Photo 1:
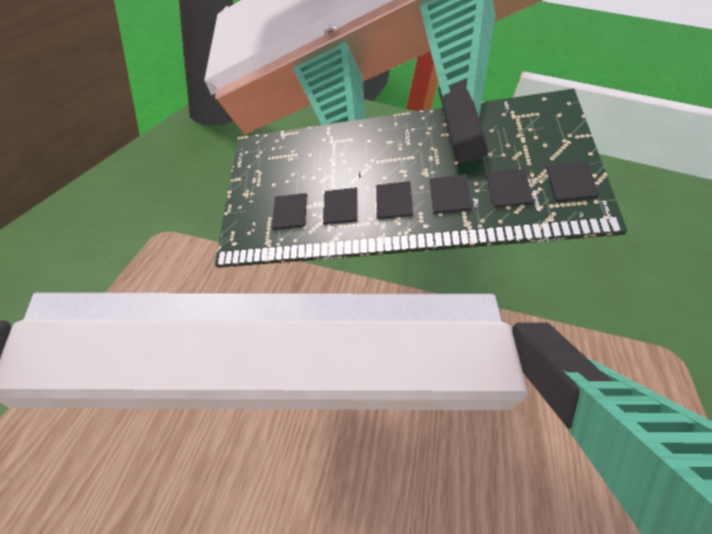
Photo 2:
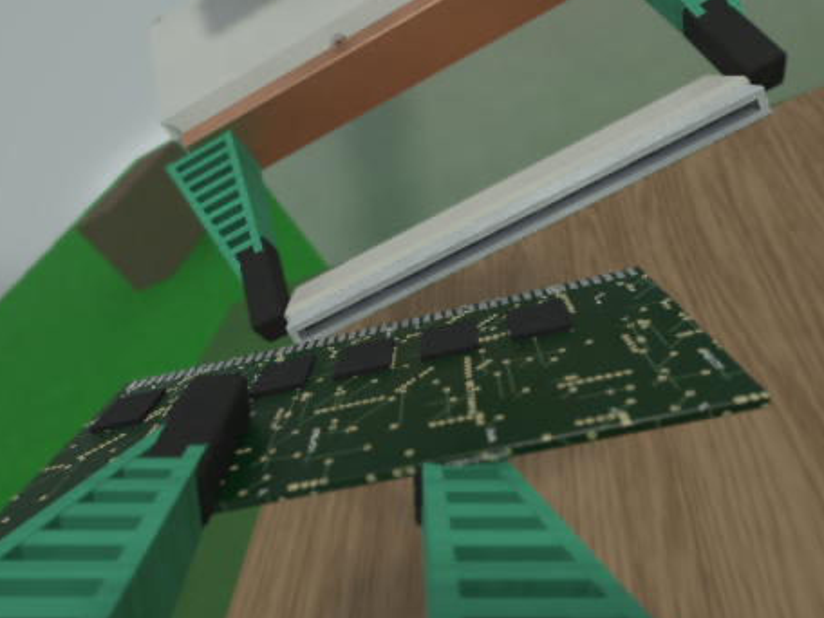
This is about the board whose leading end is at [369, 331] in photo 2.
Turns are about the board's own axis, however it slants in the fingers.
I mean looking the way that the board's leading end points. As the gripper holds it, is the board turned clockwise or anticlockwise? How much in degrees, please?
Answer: 15° anticlockwise
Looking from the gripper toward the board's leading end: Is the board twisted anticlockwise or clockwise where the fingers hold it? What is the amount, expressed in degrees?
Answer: 15° anticlockwise
